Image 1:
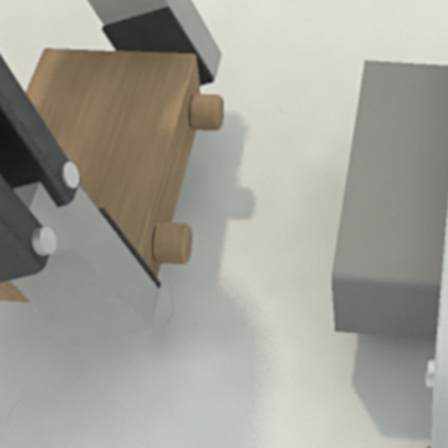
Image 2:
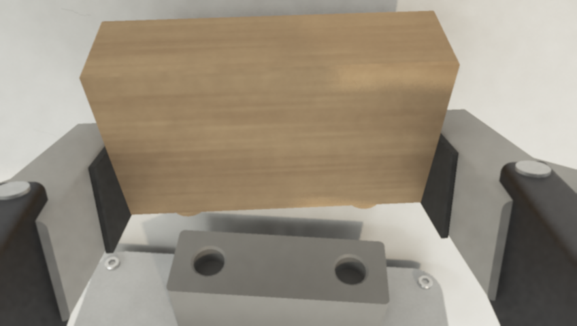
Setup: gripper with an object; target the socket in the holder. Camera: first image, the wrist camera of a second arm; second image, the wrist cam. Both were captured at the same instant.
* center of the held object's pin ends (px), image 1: [206, 174]
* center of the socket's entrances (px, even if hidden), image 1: [350, 189]
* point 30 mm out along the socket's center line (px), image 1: [209, 179]
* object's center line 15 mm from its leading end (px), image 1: [135, 171]
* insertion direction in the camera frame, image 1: [0.99, 0.06, -0.09]
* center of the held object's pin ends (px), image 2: [276, 200]
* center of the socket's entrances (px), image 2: [279, 265]
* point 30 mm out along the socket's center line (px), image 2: [280, 193]
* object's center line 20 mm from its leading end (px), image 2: [274, 135]
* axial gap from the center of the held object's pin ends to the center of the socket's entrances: 0.030 m
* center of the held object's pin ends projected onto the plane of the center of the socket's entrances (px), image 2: [276, 272]
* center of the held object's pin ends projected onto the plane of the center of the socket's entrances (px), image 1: [350, 185]
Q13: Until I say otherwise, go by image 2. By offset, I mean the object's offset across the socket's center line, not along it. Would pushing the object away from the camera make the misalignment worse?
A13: No
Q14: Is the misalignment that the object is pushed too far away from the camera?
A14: No
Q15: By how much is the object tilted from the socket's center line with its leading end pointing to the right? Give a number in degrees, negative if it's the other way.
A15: 2
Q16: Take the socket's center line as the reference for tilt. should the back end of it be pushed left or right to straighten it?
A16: right
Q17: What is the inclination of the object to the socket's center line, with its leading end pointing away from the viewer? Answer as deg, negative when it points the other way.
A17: 0
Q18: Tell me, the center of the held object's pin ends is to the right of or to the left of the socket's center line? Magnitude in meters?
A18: 0.001 m left
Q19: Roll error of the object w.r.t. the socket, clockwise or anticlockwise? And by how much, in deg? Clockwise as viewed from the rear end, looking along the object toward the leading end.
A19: 6 degrees anticlockwise
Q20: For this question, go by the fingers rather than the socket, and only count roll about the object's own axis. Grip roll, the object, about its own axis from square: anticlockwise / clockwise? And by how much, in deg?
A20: 0 degrees
